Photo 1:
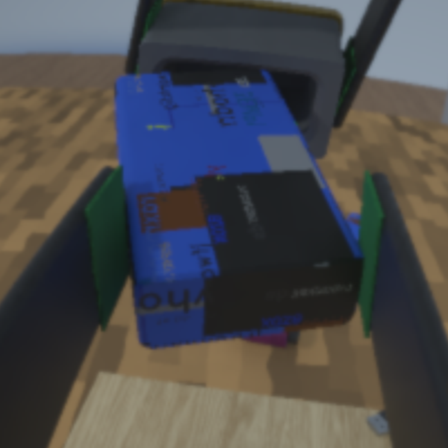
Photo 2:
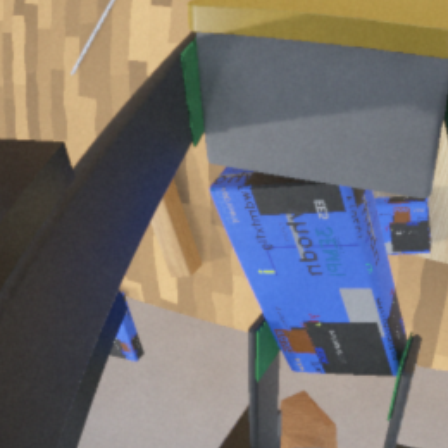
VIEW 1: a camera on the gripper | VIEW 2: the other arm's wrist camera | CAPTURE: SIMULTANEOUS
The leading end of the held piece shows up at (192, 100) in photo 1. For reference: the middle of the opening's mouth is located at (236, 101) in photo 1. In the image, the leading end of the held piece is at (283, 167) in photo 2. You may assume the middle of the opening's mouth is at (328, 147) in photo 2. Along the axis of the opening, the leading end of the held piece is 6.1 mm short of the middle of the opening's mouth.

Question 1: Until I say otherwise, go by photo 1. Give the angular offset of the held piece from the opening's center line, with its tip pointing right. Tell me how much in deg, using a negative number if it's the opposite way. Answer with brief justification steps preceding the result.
Tip at (192, 100)
50 mm back along its center line: (228, 224)
If it were straight, that would be at (155, 228)
The difference has a component of 70.7 px right
At about 5.37 px/mm, that's 70.7 / 5.37 = 13.2 mm
Its tail end leans asin(13.2 / 50) = 15° that way, so its tip points left
So: -15

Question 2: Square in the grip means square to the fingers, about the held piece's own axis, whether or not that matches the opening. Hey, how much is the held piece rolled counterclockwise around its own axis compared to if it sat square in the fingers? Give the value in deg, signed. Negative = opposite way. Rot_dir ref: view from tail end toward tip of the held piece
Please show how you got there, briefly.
Across its tip, its midline runs from (117, 105) to (265, 98)
Square in the fingers, that would run from (117, 111) to (265, 92)
So it's rolled about 5° clockwise
So: -5

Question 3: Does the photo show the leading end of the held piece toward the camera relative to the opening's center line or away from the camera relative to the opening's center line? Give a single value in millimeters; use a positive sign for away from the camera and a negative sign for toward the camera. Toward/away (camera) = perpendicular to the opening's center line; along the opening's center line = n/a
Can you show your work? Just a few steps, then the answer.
Photo 1: tip at (192, 100), opening at (236, 101)
Photo 2: tip at (283, 167), opening at (328, 147)
Let g be the gap along the axis, d the offset away from photo 1's camera, and s the offset to the right in photo 1
s ≈ -10.8 mm
In photo 1 it looks 1.4 mm out along the axis: 0.48 g + 0.88 d + 0.06 s = 1.4
In photo 2 it looks 5.3 mm out along the axis: 0.87 g - 0.5 d + 0.05 s = 5.3
Solving: g = 6.1 mm, d = -1.0 mm
So: -1.0

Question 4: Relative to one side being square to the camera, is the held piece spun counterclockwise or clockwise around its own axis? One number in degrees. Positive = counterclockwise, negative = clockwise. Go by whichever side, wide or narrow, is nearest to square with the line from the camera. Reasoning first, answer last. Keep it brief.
Across its tip, its midline runs from (117, 105) to (265, 98)
Square to the camera, that would run from (121, 123) to (264, 80)
So it's rolled about 16° clockwise
So: -16
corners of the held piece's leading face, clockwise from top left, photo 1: (116, 77), (268, 71), (262, 123), (118, 132)
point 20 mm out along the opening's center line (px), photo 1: (228, 142)
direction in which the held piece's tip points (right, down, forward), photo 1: [-0.30, -0.75, 0.59]
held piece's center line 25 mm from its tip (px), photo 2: (310, 247)
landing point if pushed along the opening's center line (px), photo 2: (283, 146)
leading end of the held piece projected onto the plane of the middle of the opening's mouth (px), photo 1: (195, 89)
